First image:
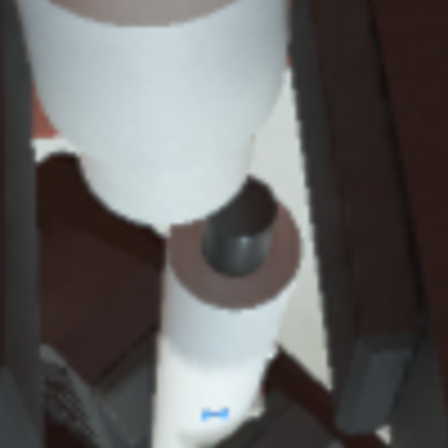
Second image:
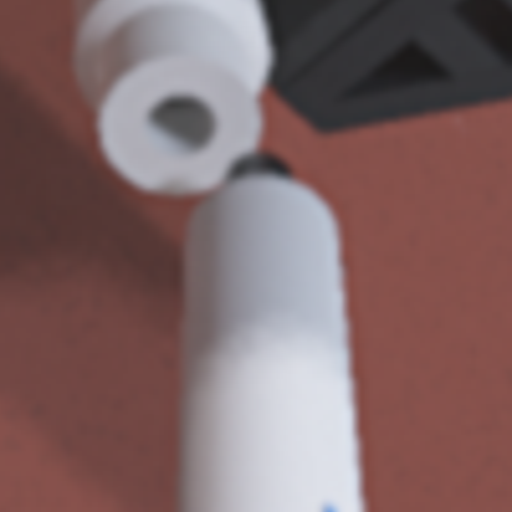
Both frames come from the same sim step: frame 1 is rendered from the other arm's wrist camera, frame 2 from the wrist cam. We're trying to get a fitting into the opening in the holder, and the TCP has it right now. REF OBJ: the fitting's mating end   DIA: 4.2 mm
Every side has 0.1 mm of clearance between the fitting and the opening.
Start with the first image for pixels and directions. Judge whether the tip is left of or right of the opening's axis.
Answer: right

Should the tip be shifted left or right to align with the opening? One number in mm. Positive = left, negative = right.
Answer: 4.2

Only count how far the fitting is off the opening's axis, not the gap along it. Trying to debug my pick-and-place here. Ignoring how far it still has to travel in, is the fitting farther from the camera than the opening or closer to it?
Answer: Closer

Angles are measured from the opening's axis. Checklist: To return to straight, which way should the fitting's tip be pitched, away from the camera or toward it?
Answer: The tip should be pitched 3° away from the camera.

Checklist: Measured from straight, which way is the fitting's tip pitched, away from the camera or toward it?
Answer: The tip is pitched 3° toward the camera.

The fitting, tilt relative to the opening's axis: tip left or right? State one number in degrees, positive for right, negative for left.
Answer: 4
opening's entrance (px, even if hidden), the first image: (166, 145)
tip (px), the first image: (242, 206)
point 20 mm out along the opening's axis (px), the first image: (177, 280)
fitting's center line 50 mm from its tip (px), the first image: (200, 409)
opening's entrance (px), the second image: (180, 126)
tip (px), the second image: (259, 179)
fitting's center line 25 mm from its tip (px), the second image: (266, 448)
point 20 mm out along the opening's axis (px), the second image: (205, 311)
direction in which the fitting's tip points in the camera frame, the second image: [0.04, -0.72, 0.69]
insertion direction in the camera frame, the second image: [-0.05, -0.72, 0.70]
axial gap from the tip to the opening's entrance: 4.4 mm
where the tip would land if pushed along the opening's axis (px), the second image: (251, 143)
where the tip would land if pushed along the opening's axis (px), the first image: (243, 172)

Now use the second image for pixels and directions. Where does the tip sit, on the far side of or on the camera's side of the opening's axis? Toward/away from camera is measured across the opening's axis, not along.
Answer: far side

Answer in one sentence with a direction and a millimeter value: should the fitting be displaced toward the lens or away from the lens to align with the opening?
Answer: It should be displaced 2.1 mm toward the lens.

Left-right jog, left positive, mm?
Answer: 4.1 mm
